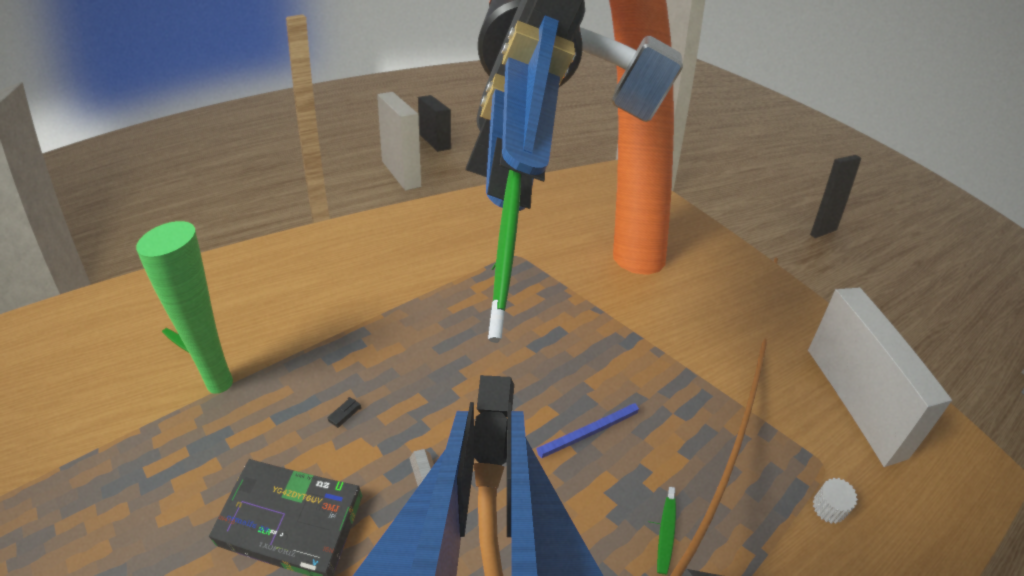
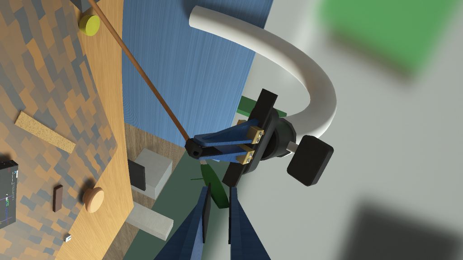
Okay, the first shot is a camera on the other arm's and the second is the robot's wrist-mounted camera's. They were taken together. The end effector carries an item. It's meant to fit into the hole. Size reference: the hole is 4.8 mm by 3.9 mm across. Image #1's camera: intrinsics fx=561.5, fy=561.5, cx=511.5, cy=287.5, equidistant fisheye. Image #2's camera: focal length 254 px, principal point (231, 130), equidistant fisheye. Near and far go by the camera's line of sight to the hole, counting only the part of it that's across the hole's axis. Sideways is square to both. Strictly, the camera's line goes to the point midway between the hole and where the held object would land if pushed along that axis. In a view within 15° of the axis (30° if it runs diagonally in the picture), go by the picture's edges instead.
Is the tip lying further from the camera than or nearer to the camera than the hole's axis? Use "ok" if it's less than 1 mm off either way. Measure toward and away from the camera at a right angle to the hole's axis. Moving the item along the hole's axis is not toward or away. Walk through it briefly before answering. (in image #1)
Image #1: tip at (495, 340), hole at (497, 380)
Image #2: tip at (202, 161), hole at (196, 153)
Let g be the gap along the axis, d the offset away from image #1's camera, and s the offset to the right in image #1
s ≈ -1.7 mm
In image #1 it looks 11.0 mm out along the axis: 0.97 g - 0.25 d = 11.0
In image #2 it looks 1.3 mm across the axis (right is positive): -0.72 d + 0.7 s = 1.3
Solving: g = 10.4 mm, d = -3.5 mm
Answer: nearer
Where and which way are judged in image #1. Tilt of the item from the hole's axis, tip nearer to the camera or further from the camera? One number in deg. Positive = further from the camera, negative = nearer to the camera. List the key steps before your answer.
Tip at (495, 340)
50 mm back along its center line: (511, 198)
If it were straight, that would be at (511, 190)
The difference has a component of 7.0 px further from the camera
At about 1.72 px/mm, that's 7.0 / 1.72 = 4.1 mm
Its rear end leans asin(4.1 / 50) = 5° that way, so its tip points nearer to the camera
Answer: -5
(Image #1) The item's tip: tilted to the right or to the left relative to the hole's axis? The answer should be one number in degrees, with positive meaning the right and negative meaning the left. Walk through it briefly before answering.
Tip at (495, 340)
50 mm back along its center line: (511, 198)
If it were straight, that would be at (511, 190)
The difference has a component of 0.8 px to the right
At about 3.12 px/mm, that's 0.8 / 3.12 = 0.3 mm
Its rear end leans asin(0.3 / 50) = 0° that way
Answer: 0
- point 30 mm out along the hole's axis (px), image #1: (507, 282)
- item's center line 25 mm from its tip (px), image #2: (209, 174)
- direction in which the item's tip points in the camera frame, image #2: [-0.28, -0.27, 0.92]
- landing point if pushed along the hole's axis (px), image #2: (199, 155)
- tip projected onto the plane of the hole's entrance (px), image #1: (491, 376)
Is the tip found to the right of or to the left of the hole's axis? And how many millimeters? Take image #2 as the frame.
1.3 mm right
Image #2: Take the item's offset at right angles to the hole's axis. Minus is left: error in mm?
1.3 mm
